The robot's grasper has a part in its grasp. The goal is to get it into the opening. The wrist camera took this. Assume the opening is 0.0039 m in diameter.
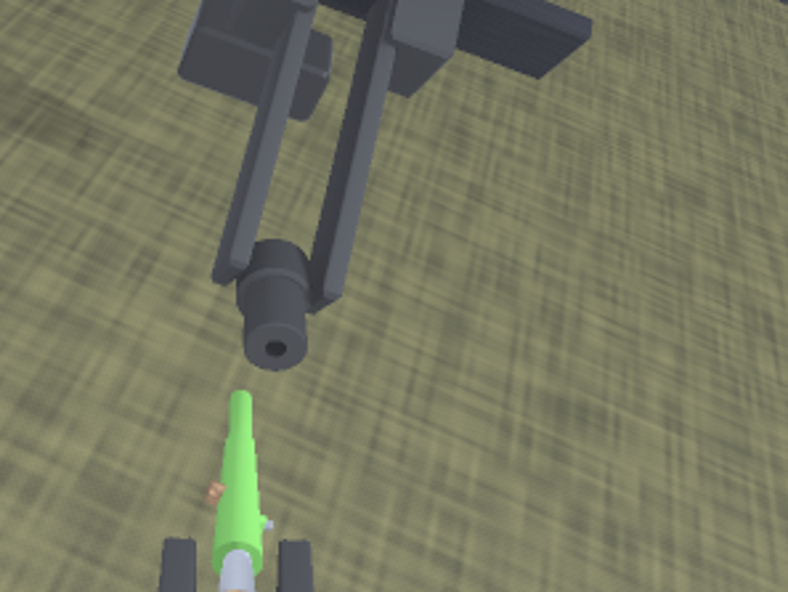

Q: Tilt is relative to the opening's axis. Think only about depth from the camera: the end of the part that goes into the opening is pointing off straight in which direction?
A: Away from the camera
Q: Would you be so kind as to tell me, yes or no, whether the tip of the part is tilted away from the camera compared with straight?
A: Yes
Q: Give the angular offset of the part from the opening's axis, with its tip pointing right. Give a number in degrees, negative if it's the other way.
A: 0
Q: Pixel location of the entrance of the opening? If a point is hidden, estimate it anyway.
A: (275, 348)
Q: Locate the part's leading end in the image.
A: (240, 398)
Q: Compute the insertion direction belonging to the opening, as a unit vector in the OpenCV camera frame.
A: [0.00, -0.53, 0.85]
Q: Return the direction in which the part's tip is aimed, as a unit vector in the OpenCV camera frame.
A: [0.01, -0.37, 0.93]
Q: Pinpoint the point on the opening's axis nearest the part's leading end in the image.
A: (277, 396)
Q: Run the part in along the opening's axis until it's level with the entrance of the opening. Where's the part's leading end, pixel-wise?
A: (241, 351)
